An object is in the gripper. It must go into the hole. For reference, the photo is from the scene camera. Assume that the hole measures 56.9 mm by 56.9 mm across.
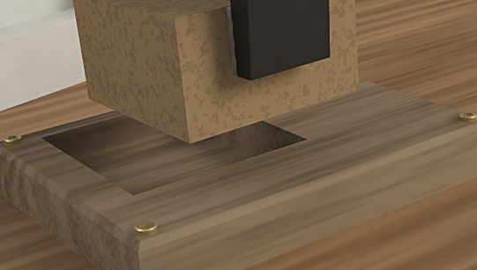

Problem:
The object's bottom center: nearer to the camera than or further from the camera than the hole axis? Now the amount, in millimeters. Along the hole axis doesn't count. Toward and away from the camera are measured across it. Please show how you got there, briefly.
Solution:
Bottom at (220, 94), hole at (171, 138)
Gap along the axis ≈ 18.3 mm
Pushed straight in, it lands at (225, 157)
Its miss has a component of 23.1 px nearer to the camera
Scale that way ≈ 1.28 px/mm
Offset = 23.1 / 1.28 = 18.0 mm
Answer: Nearer, 18.0 mm
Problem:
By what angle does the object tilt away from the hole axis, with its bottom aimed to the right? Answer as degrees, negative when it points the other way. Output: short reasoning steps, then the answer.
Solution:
Bottom at (220, 94)
20 mm back along its center line: (212, 20)
If it were straight, that would be at (214, 20)
The difference has a component of 2.3 px to the left
At about 3.84 px/mm, that's 2.3 / 3.84 = 0.6 mm
Its upper end leans asin(0.6 / 20) = 2° that way, so its bottom points to the right
Answer: 2
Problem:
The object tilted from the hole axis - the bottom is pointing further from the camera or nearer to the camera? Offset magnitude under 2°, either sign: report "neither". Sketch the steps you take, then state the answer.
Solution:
If it were straight, the object would be seen about 72° from end-on
It's seen about 73° from end-on
Its upper end leans 73 - 72 = 1° further from the camera, so its bottom points nearer to the camera
Answer: neither
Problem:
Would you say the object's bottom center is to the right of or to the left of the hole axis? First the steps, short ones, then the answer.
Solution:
Bottom at (220, 94), hole at (171, 138)
Gap along the axis ≈ 18.3 mm
Pushed straight in, it lands at (225, 157)
Its miss has a component of 52.1 px to the right
Scale that way ≈ 3.51 px/mm
Offset = 52.1 / 3.51 = 14.8 mm
Answer: Right
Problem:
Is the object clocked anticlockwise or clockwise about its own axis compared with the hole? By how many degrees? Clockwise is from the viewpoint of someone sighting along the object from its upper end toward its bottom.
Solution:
0°
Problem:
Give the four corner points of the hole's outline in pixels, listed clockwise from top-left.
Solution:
(40, 137), (199, 94), (307, 139), (133, 195)
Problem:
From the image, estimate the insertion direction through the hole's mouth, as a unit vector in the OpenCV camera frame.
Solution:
[0.06, 0.91, 0.42]
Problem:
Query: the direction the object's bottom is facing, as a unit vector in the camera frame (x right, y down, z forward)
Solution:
[0.09, 0.91, 0.41]
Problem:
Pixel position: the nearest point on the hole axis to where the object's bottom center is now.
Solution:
(165, 78)
